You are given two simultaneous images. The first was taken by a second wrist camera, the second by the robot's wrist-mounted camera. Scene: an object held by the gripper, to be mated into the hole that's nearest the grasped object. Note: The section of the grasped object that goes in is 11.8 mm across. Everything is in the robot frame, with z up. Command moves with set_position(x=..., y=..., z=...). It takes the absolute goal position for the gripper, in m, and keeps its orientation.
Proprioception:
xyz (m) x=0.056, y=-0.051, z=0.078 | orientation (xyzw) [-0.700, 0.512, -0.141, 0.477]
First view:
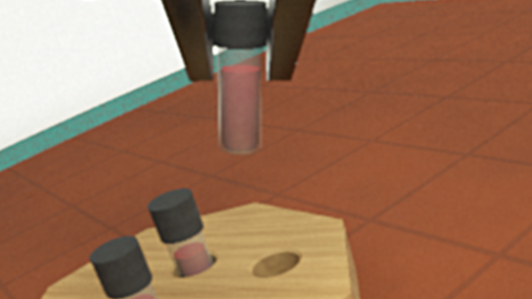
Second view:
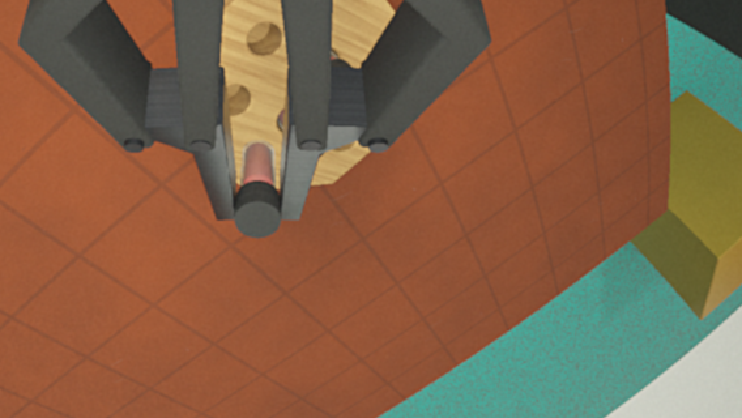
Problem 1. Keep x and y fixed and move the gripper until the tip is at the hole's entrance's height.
set_position(x=0.056, y=-0.051, z=0.044)
